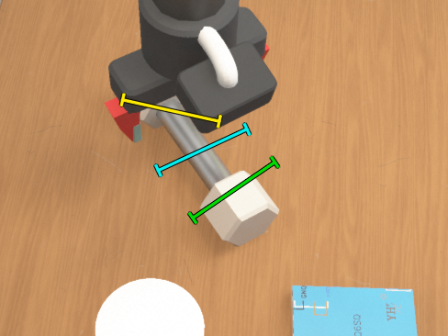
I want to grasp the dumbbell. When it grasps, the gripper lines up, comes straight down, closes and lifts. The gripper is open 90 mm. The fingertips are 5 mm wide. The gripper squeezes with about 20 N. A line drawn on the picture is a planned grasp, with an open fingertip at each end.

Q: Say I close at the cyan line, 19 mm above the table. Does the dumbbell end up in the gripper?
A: Yes
